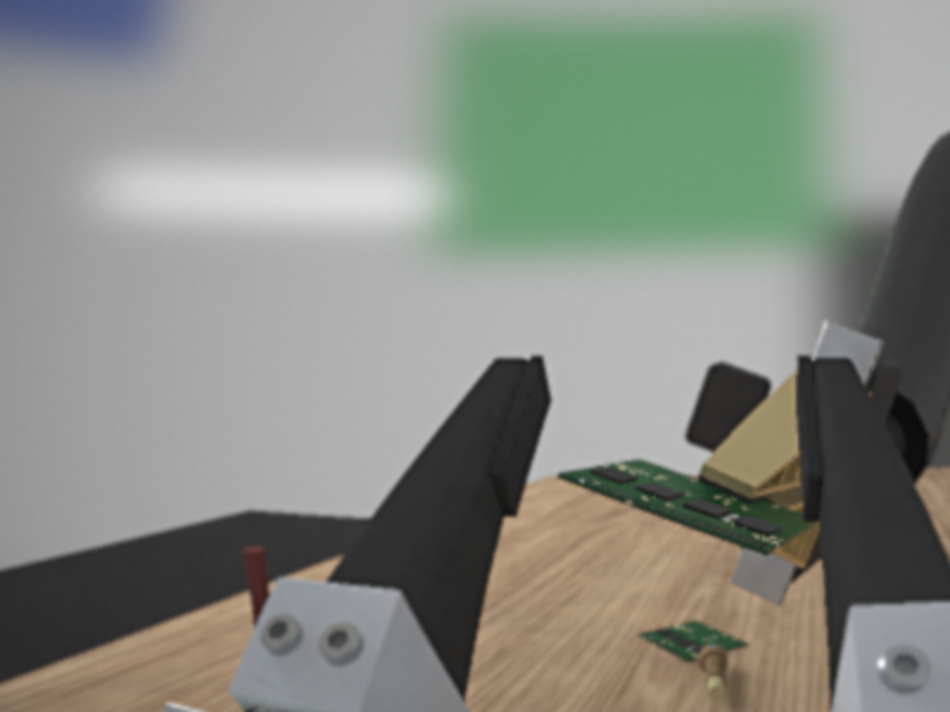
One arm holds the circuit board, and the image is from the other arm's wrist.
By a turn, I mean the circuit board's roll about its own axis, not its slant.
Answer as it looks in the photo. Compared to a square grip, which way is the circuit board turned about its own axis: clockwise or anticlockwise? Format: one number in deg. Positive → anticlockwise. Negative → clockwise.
6
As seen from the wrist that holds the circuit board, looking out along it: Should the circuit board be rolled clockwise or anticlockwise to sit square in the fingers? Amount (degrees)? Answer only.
Anticlockwise, 6°
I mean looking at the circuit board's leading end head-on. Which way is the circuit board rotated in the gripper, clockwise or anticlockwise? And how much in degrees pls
Anticlockwise, 6°
